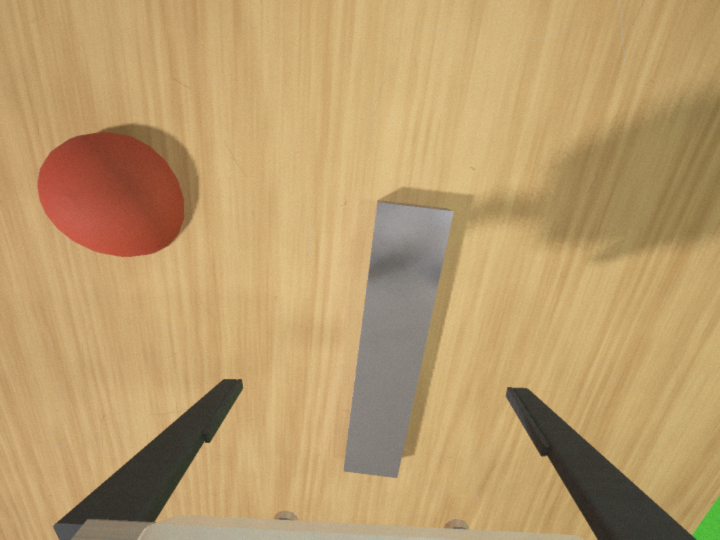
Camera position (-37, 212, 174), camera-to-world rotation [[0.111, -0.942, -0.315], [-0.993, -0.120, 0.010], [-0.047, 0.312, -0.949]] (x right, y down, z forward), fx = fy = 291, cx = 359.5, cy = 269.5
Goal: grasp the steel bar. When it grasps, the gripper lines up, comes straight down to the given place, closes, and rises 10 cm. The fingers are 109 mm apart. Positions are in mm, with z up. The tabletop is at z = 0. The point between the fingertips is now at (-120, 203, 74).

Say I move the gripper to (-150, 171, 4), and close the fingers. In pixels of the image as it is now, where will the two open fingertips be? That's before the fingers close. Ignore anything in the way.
(333, 355) and (497, 359)

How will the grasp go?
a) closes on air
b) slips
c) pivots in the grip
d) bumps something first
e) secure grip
e

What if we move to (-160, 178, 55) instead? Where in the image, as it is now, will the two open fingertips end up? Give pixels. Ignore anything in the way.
(305, 425) and (516, 433)
